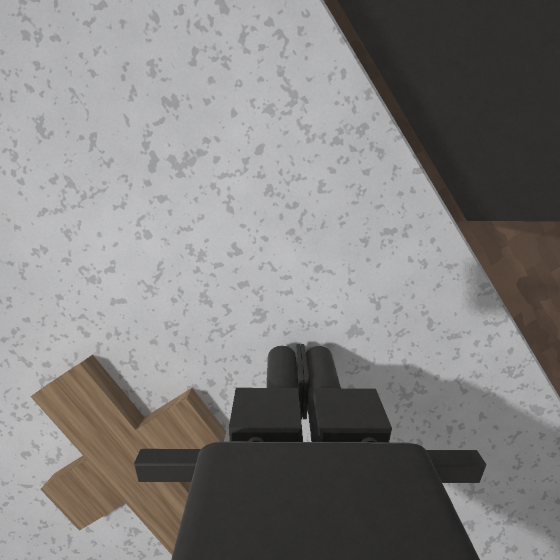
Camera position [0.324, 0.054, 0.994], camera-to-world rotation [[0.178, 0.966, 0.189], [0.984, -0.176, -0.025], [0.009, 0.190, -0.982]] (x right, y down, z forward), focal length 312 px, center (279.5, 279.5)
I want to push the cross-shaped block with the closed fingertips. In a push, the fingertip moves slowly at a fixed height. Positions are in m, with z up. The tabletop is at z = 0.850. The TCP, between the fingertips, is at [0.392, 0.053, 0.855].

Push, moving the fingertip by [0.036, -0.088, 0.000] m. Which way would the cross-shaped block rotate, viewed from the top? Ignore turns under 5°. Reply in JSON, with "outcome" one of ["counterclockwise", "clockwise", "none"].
{"outcome": "none"}
